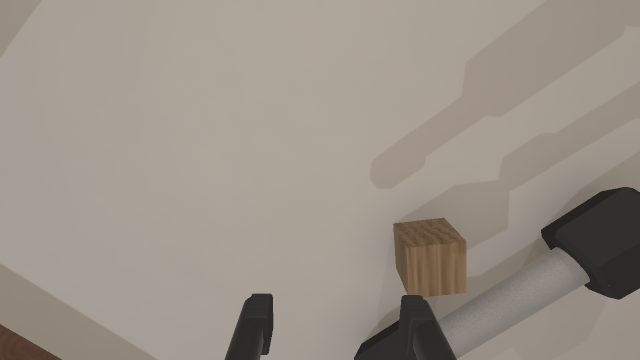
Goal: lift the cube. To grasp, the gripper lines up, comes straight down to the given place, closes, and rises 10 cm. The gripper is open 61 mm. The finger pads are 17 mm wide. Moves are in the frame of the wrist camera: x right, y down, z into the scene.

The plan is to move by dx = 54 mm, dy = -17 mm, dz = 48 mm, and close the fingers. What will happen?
It's held firmly, and lifts cleanly.

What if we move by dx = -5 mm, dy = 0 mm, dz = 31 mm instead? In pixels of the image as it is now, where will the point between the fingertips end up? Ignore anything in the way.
(324, 289)

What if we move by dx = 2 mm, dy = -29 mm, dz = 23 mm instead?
(338, 243)

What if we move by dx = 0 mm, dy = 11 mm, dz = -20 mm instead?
(339, 357)

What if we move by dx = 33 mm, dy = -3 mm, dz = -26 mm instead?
(421, 329)
